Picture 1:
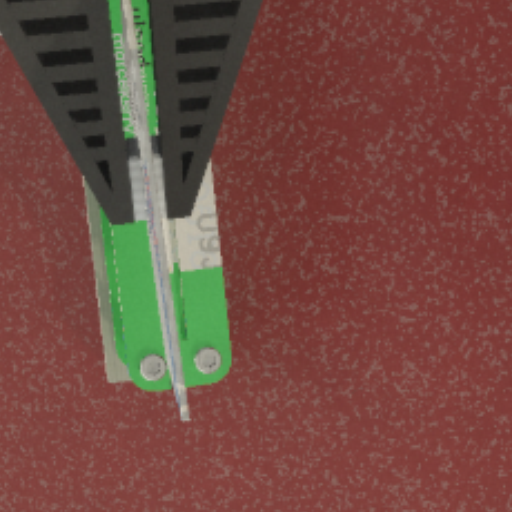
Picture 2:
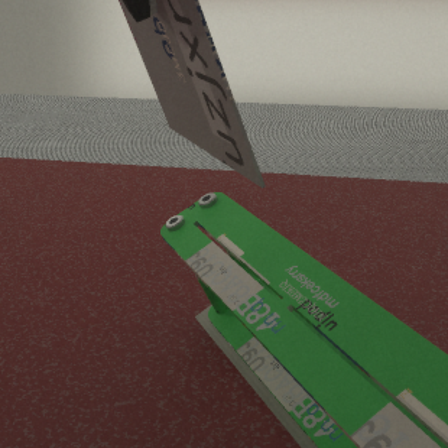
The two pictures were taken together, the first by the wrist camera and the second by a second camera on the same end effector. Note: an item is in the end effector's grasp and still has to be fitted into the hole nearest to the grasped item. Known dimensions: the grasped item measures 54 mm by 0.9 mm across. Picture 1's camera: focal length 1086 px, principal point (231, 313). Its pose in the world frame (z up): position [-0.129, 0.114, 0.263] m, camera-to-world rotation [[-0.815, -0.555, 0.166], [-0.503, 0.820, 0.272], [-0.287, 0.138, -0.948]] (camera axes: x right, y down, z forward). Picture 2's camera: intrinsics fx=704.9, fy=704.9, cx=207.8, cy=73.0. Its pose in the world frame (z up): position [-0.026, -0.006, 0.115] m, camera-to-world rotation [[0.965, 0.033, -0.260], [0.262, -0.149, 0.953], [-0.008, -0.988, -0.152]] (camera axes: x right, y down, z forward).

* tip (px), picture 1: (148, 220)
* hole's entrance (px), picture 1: (170, 217)
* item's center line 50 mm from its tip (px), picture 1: (150, 205)
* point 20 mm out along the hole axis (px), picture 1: (183, 217)
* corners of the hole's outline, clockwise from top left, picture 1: (154, 96), (160, 95), (187, 334), (181, 335)
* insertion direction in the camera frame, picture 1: [-0.18, -0.09, 0.98]
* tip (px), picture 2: (211, 154)
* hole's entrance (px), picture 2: (232, 255)
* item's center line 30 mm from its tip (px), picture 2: (171, 50)
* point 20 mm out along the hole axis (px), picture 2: (200, 196)
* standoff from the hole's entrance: 28.4 mm
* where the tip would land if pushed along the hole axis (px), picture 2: (256, 239)
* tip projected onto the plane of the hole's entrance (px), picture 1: (135, 219)

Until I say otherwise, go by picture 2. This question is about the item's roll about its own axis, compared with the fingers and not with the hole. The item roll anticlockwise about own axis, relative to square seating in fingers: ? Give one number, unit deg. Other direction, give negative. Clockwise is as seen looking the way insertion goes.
1

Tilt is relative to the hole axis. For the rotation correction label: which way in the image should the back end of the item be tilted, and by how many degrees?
Left, 6°

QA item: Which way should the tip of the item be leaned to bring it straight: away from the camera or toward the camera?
The tip should be leaned 2° toward the camera.

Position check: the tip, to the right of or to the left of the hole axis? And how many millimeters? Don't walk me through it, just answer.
right, 7.7 mm

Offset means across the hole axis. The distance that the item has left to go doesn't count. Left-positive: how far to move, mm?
7.7 mm

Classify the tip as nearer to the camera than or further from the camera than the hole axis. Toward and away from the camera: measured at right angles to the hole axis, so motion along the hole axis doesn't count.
further

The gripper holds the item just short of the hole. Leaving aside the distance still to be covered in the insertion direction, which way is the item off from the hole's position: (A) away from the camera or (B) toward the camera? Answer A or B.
A

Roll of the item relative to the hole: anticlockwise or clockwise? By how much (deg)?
anticlockwise, 1°

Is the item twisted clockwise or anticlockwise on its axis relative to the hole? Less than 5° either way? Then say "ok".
ok

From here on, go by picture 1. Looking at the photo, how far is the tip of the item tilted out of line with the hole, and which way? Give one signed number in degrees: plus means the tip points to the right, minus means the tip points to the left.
5°
